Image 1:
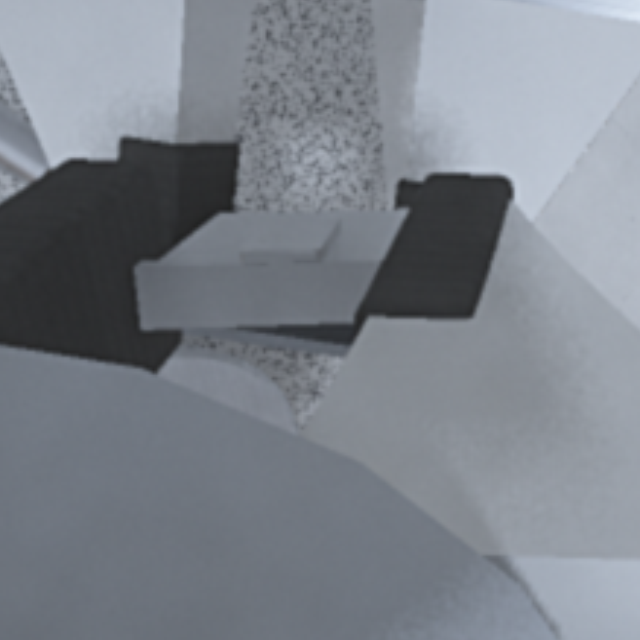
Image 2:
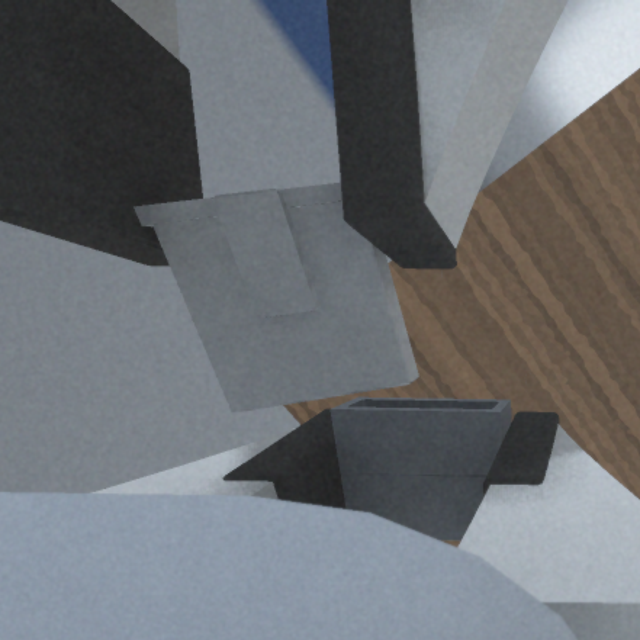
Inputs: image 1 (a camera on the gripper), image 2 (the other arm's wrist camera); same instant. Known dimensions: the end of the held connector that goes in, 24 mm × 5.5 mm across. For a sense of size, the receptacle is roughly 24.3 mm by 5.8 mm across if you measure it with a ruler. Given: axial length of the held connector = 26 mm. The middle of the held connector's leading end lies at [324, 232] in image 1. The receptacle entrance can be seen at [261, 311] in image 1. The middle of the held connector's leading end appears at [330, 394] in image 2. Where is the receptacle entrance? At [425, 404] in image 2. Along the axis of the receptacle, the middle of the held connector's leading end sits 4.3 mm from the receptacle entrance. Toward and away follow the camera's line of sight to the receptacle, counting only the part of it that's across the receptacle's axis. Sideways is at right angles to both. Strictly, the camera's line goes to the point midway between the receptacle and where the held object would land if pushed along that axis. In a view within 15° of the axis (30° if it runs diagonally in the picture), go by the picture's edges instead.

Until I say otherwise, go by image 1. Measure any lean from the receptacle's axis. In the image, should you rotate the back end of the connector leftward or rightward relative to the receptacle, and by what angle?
Leftward, 9°
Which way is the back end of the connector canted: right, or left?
It's canted right.
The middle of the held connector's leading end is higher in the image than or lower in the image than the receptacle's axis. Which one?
Higher
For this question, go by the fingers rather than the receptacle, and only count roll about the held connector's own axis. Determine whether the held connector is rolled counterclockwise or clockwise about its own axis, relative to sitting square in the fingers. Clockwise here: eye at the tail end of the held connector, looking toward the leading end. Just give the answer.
Counterclockwise
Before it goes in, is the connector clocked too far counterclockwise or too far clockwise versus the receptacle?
counterclockwise
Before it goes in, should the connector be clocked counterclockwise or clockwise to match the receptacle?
clockwise
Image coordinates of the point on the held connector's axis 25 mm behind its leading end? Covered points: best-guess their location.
[283, 292]
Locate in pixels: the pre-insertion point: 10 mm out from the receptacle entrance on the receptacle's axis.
[229, 339]
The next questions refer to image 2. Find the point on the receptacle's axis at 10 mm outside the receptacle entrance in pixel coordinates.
[419, 345]
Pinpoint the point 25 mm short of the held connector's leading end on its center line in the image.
[264, 203]
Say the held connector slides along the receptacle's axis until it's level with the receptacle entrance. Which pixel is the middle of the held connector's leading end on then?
[335, 423]
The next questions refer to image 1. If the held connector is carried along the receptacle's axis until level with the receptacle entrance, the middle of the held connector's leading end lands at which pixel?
[335, 224]
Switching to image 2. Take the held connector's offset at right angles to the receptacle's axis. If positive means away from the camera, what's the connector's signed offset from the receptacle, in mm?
-8.0 mm
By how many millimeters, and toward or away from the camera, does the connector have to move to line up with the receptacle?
8.0 mm away from the camera.
